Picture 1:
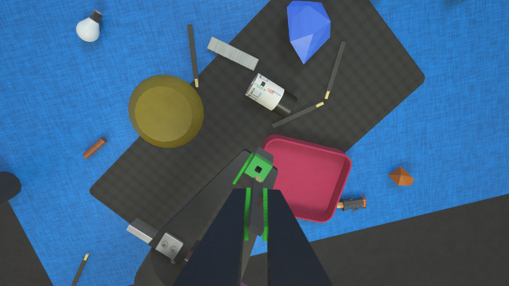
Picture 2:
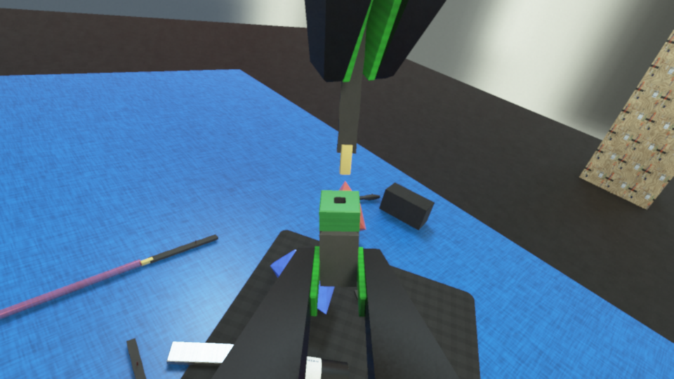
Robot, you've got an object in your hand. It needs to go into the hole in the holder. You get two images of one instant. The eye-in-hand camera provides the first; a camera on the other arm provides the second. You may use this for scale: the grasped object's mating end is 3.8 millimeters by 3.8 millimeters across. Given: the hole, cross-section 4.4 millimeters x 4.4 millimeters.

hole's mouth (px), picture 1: (258, 169)
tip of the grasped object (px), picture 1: (257, 178)
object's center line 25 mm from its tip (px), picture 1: (256, 189)
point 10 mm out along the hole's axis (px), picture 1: (257, 173)
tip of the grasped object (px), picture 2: (344, 172)
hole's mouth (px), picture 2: (339, 200)
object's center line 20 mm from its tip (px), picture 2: (348, 117)
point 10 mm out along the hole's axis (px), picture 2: (340, 176)
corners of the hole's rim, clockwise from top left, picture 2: (334, 197), (345, 197), (345, 203), (333, 203)
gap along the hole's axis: 13.1 mm
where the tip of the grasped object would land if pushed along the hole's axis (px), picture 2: (344, 203)
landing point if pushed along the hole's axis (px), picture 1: (258, 173)

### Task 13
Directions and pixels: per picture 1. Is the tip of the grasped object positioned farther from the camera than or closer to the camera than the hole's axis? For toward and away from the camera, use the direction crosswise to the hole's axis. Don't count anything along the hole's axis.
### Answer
farther

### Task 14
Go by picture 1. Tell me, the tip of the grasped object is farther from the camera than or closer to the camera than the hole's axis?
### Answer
farther

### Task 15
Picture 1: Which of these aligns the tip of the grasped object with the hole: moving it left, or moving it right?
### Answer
left

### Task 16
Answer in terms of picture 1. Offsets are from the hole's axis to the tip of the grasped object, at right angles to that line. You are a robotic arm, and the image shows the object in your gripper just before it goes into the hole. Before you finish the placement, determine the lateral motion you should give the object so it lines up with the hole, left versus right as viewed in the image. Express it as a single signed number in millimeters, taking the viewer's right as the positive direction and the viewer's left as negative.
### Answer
-0.8 mm

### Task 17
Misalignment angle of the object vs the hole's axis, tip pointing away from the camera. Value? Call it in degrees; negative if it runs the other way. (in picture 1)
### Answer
2.2

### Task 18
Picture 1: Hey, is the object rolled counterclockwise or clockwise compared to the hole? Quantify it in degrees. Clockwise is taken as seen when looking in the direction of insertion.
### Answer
Can't tell exactly from this view: probably between 23.0° clockwise and 15.0° counterclockwise. I'd look again from closer, or from another side.

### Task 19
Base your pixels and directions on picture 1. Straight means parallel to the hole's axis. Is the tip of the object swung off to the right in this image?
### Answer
No.

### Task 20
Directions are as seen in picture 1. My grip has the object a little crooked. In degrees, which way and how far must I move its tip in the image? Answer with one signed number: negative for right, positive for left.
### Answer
-3.3°

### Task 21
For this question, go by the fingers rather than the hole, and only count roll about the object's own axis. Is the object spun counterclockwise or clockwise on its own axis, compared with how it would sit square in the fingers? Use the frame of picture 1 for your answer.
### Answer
clockwise

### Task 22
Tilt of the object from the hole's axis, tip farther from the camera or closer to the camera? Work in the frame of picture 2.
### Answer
closer

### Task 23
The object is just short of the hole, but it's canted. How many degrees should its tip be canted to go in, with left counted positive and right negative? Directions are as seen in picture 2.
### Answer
-2.4°

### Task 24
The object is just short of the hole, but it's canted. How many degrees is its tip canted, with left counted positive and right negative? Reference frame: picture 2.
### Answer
+2.4°

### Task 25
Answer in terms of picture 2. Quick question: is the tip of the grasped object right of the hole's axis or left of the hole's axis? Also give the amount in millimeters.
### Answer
1.6 mm right
